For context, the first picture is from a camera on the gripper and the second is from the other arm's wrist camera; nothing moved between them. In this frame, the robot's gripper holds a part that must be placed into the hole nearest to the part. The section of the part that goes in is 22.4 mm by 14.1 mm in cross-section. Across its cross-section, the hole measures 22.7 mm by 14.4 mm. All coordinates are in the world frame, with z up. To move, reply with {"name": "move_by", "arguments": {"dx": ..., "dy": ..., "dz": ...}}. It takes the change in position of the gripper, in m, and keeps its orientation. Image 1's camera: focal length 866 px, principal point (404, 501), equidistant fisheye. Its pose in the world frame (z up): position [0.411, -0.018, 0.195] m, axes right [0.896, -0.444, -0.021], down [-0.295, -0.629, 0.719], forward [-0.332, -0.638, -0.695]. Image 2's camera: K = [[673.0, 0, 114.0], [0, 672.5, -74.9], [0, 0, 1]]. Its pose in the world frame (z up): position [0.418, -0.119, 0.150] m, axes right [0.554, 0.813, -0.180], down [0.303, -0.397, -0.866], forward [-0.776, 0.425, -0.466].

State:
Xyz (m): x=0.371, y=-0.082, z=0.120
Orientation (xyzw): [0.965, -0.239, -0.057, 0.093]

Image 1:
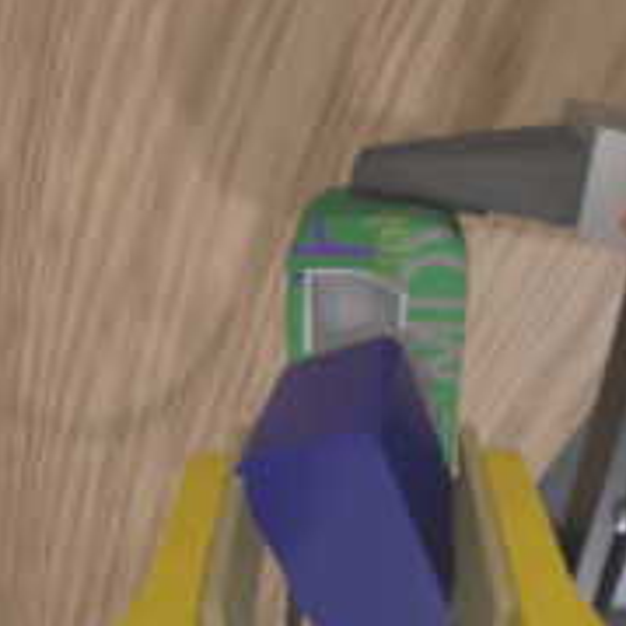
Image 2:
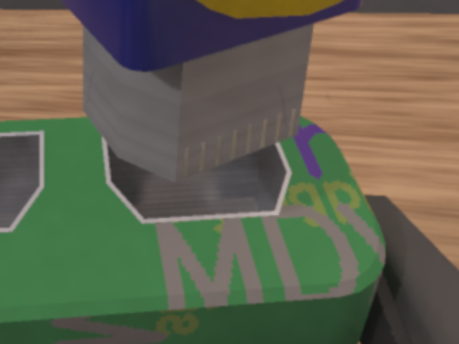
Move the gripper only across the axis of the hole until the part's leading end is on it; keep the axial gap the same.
{"name": "move_by", "arguments": {"dx": -0.004, "dy": 0.004, "dz": 0.000}}
